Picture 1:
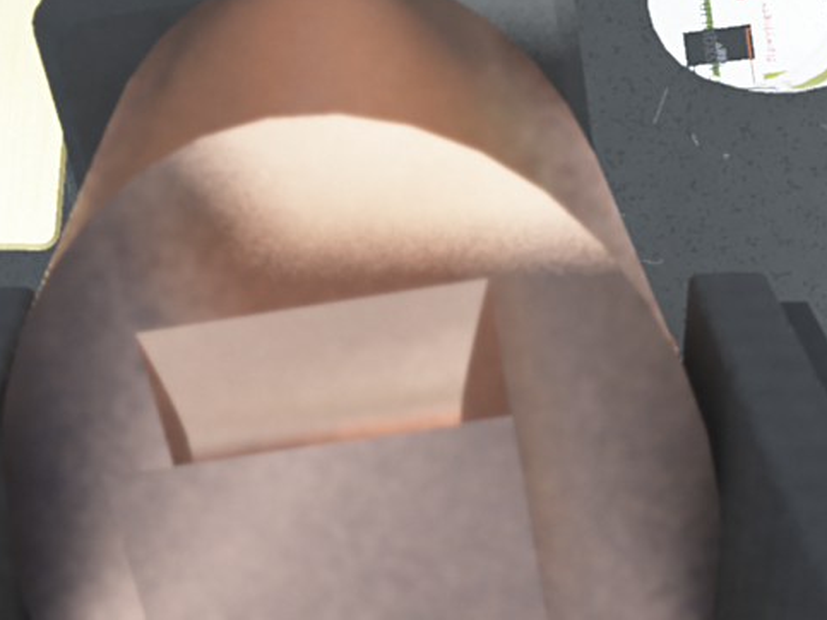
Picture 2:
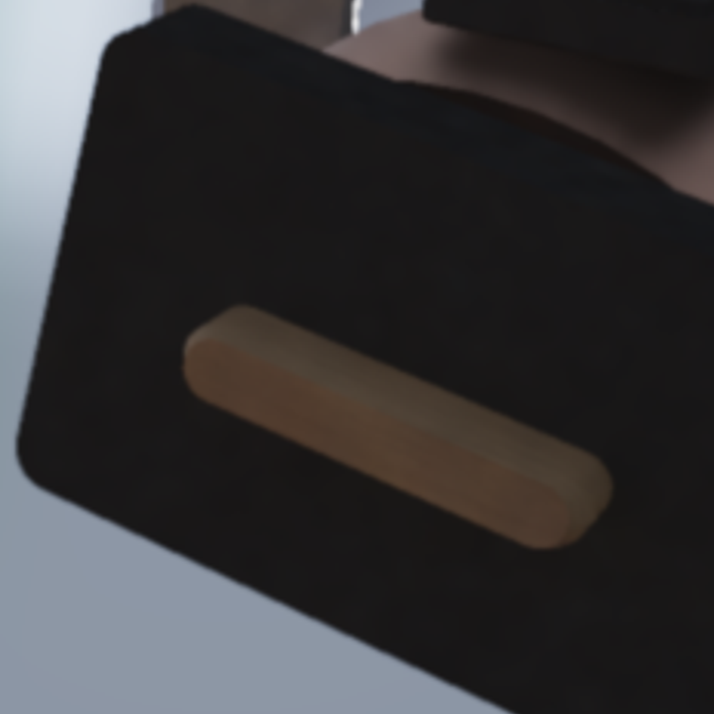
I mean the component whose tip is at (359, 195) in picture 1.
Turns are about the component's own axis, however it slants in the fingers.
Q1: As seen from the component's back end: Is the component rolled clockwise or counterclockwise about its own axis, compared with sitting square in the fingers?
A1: Counterclockwise

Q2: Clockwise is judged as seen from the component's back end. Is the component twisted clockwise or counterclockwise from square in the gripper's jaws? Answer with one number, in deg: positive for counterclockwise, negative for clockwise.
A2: 9

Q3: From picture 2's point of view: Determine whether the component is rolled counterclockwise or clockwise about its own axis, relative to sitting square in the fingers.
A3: Clockwise

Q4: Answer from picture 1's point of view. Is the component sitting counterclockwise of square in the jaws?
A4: Yes
